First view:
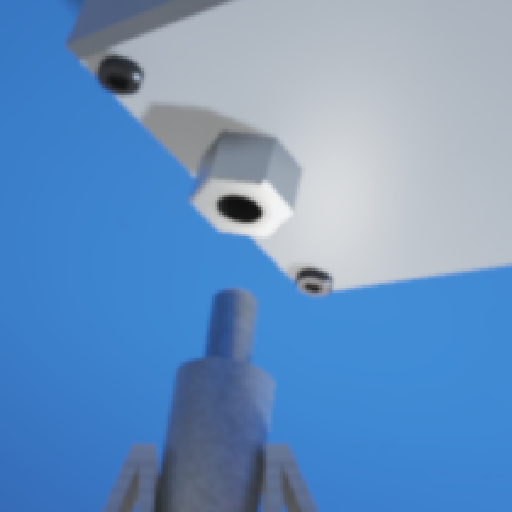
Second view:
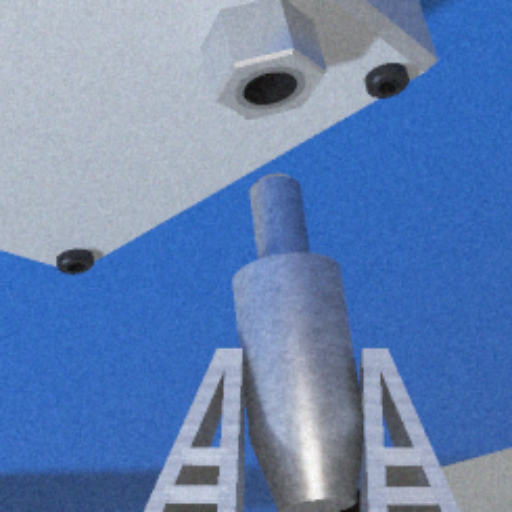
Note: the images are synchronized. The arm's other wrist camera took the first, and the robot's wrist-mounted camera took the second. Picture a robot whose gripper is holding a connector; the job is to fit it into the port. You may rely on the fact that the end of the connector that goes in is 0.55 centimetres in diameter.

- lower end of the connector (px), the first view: (236, 295)
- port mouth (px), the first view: (240, 209)
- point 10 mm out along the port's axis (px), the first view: (222, 276)
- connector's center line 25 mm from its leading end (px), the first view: (208, 497)
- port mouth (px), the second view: (270, 88)
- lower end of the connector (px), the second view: (274, 182)
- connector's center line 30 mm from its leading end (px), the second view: (310, 458)
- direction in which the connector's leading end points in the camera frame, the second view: [-0.12, -0.91, 0.40]
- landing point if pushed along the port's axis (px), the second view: (251, 89)
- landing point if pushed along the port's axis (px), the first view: (256, 214)
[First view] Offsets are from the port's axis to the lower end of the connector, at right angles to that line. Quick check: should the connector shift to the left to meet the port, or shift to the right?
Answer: It should shift to the left.
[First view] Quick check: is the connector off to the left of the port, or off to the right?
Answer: It's off to the right.
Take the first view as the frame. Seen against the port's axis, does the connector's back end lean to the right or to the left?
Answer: right
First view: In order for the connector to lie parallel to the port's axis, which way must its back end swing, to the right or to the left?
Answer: left
